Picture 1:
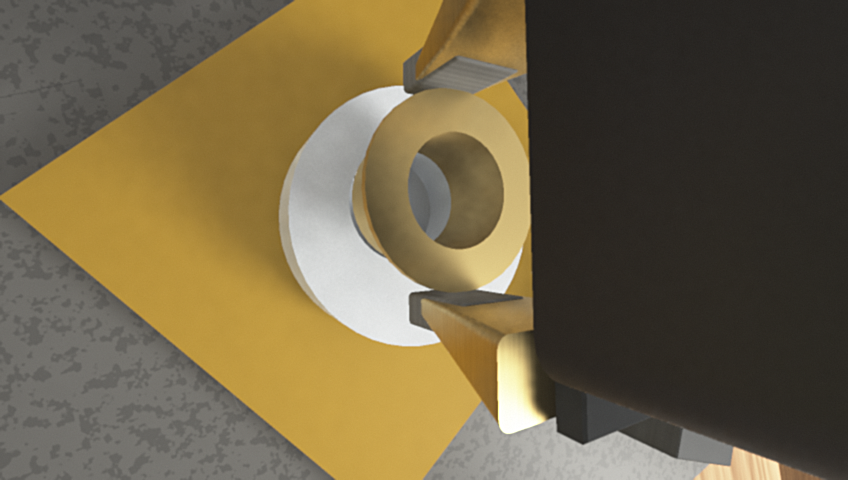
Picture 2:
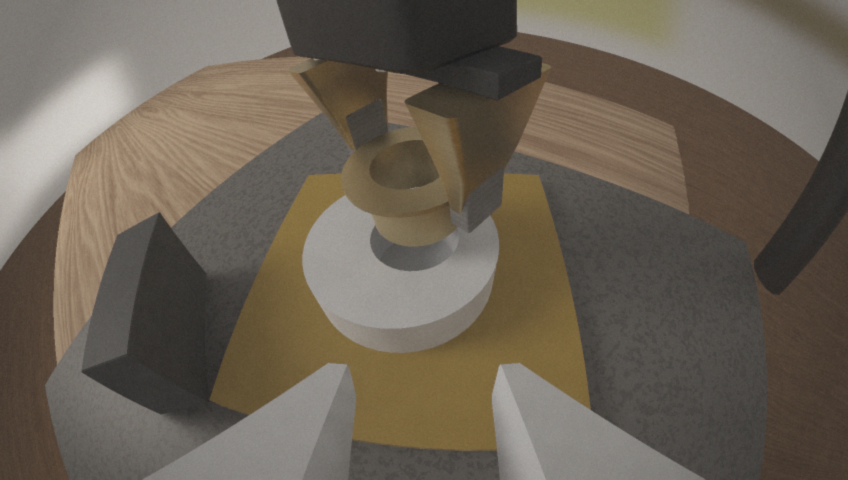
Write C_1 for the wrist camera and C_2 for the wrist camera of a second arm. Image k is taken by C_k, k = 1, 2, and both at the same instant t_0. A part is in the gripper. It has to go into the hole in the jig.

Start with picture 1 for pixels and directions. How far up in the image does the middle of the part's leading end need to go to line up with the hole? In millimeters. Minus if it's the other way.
-0.8

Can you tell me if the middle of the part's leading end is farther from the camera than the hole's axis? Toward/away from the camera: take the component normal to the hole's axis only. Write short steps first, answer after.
Picture 1: leading end at (410, 199), hole at (406, 203)
Picture 2: leading end at (418, 210), hole at (414, 235)
Let g be the gap along the axis, d the offset away from picture 1's camera, and s the offset downward in picture 1
s ≈ -0.8 mm
In picture 1 it looks 1.5 mm out along the axis: 0.41 g + 0.91 d + 0.01 s = 1.5
In picture 2 it looks 10.2 mm out along the axis: 0.69 g - 0.56 d + 0.47 s = 10.2
Solving: g = 12.2 mm, d = -3.8 mm
=> No

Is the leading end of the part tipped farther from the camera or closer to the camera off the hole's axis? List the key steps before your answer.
If it were straight, the part would be seen about 25° from end-on
It's seen about 30° from end-on
Its rear end leans 30 - 25 = 5° farther from the camera, so its leading end points closer to the camera
=> Closer
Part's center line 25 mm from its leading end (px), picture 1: (457, 190)
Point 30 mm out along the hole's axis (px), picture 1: (449, 193)
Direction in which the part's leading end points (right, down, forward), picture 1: [-0.50, 0.02, 0.86]
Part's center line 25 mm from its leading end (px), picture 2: (409, 163)
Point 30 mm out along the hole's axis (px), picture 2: (407, 181)
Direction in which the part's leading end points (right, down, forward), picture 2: [0.12, 0.63, 0.77]
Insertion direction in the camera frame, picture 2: [0.06, 0.67, 0.74]
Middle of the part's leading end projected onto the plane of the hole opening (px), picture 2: (420, 230)
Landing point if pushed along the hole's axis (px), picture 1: (395, 203)

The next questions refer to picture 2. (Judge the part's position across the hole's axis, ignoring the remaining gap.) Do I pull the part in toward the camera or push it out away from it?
Pull it in toward the camera, 2.4 mm.

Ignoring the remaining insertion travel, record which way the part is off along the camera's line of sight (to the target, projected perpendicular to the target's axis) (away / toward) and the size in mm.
Away, 2.4 mm
